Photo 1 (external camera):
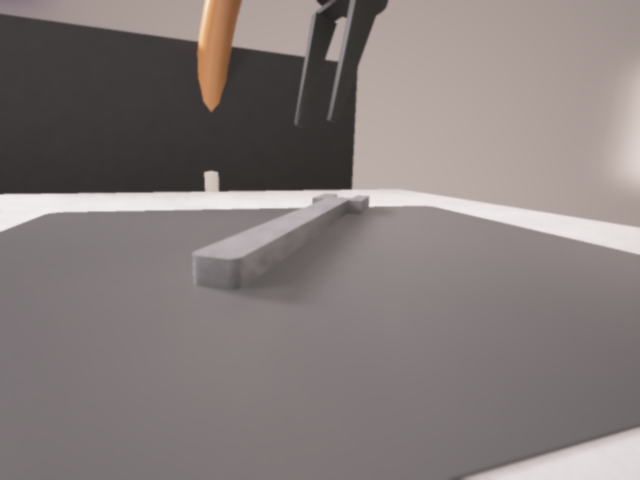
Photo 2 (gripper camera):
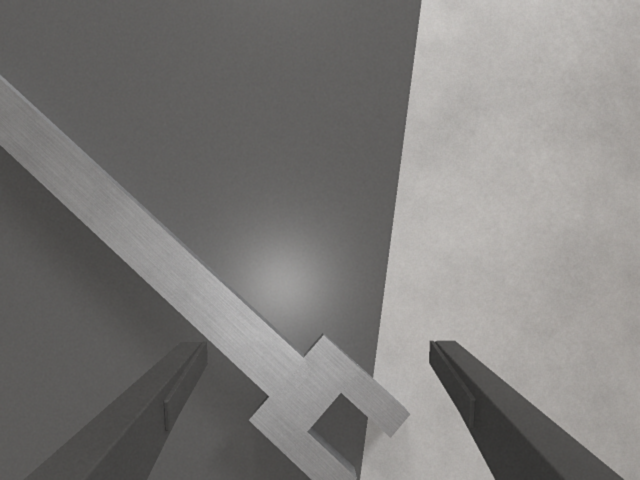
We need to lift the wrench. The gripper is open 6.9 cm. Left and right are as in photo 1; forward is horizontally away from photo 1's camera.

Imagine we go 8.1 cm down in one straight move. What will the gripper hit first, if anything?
The wrench
